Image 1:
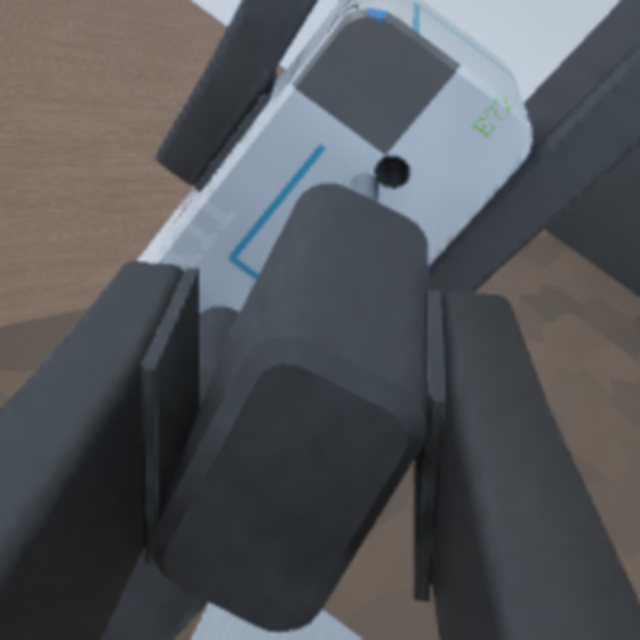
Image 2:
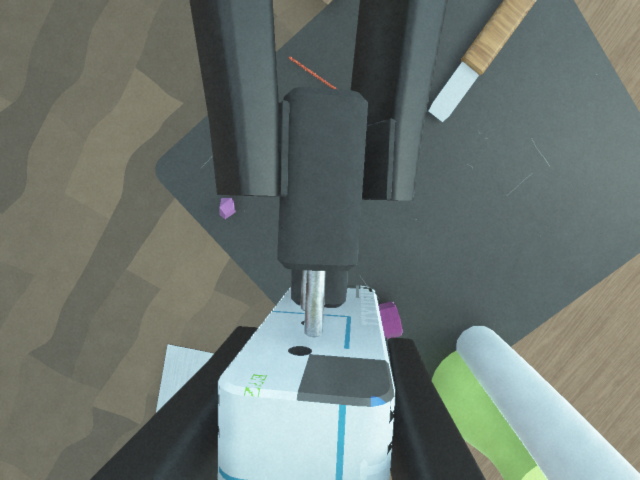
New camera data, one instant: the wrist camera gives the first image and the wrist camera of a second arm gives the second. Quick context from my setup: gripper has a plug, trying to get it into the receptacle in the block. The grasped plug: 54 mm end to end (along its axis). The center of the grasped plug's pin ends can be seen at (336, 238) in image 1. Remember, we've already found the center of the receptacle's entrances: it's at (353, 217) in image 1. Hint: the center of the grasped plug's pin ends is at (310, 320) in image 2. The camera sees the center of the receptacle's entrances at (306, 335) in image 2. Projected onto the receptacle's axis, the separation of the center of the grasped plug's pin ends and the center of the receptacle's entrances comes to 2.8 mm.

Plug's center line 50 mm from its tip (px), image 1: (286, 476)
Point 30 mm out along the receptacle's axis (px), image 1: (335, 330)
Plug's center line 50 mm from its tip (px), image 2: (320, 121)
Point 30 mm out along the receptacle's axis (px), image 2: (310, 215)
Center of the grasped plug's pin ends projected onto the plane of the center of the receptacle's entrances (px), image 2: (309, 331)
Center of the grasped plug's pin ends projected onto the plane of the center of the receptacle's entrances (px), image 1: (338, 229)

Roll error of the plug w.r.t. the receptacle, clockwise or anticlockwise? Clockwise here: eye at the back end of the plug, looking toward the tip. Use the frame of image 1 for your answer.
Anticlockwise

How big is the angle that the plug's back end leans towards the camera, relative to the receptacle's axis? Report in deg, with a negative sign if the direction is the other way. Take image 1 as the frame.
0

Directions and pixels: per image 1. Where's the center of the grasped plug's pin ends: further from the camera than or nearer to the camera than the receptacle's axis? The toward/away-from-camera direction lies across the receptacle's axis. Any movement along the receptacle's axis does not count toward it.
Further

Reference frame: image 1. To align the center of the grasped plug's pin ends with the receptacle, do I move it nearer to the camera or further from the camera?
Nearer

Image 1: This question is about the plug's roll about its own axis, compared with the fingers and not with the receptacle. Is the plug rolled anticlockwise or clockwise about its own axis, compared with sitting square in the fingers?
Clockwise

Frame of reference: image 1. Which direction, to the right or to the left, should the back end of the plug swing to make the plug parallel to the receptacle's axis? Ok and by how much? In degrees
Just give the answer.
Right, 1°
